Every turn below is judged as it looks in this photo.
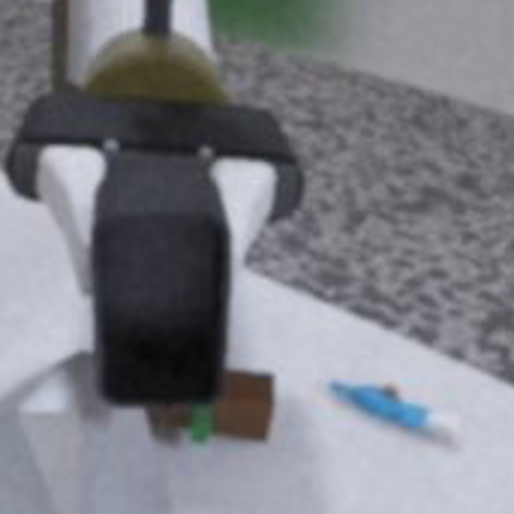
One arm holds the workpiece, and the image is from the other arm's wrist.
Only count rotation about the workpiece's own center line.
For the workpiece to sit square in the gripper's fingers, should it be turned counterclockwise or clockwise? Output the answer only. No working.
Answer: clockwise

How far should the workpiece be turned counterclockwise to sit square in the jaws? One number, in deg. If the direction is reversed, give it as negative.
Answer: -5
